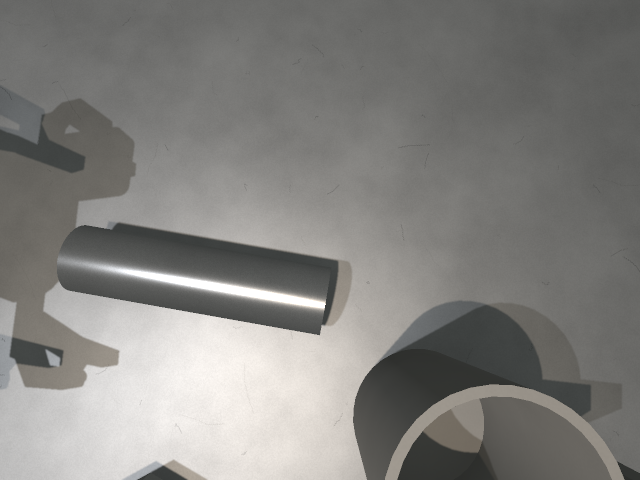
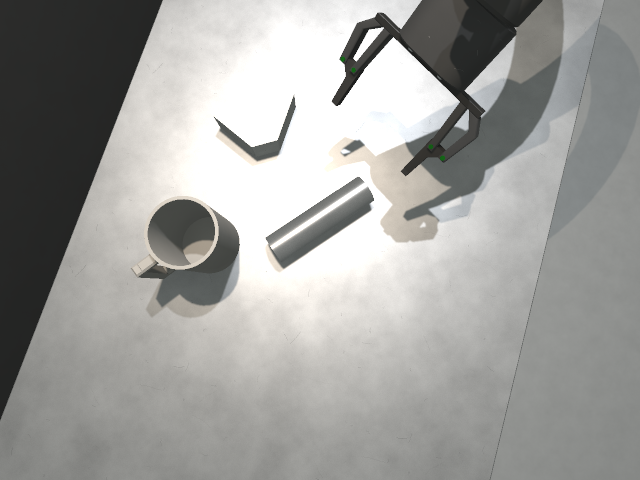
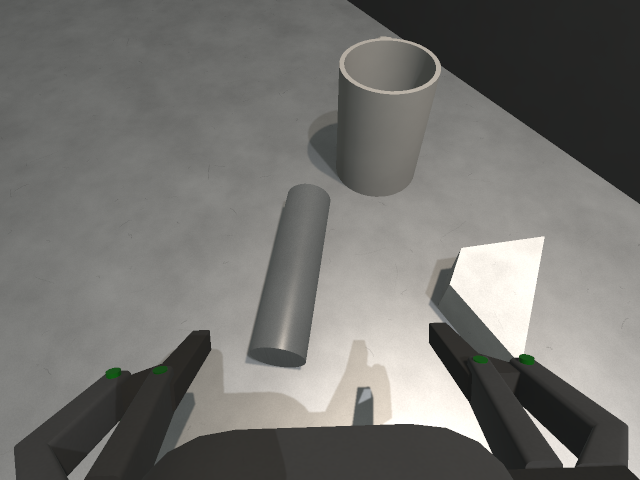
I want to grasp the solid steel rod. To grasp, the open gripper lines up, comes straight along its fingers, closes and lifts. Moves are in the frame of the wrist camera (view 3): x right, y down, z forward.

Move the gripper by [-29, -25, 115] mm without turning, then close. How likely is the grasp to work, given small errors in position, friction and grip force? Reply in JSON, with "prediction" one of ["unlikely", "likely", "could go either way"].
{"prediction": "could go either way"}

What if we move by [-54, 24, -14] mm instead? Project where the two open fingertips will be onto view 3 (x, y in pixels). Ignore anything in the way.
[61, 412] and [301, 404]

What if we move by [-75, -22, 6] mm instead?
[43, 287] and [254, 281]

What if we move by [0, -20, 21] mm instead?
[222, 287] and [416, 281]

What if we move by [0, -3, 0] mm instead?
[210, 332] and [428, 325]
